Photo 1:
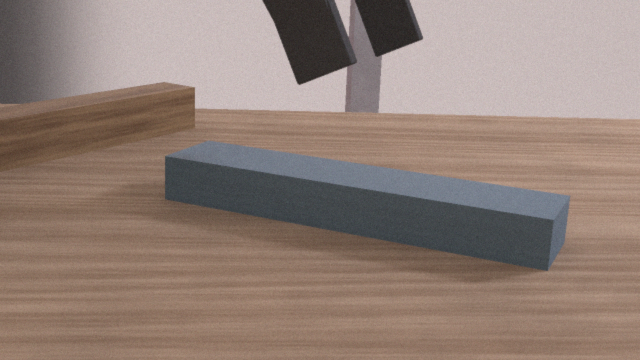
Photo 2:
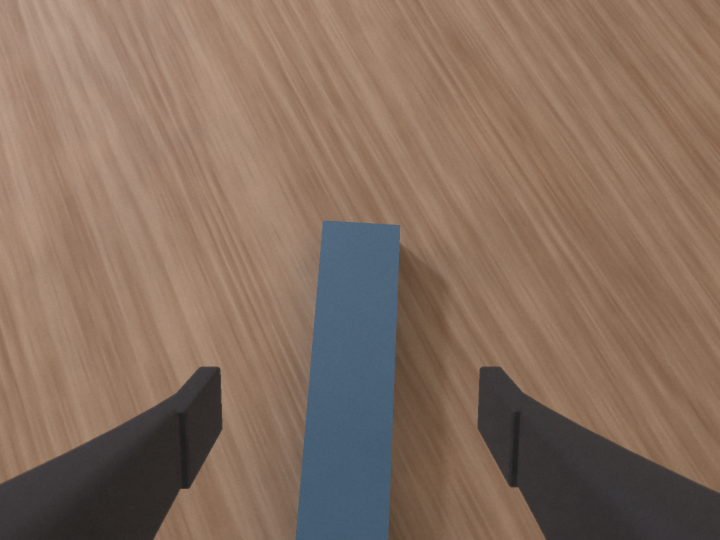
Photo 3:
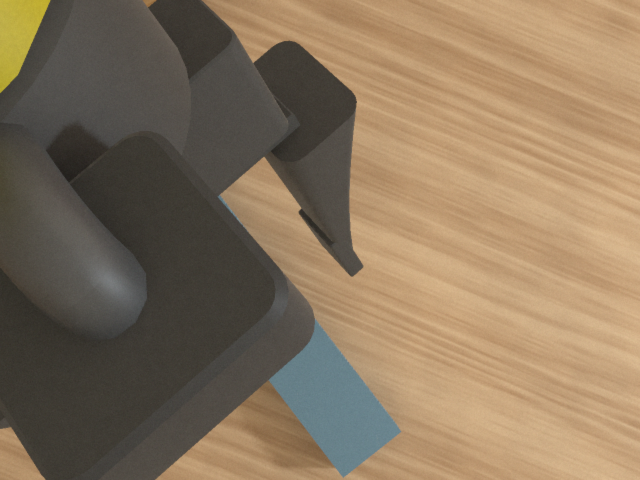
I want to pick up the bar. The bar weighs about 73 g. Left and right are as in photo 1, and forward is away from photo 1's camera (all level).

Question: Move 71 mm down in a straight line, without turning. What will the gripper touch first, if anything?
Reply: The table
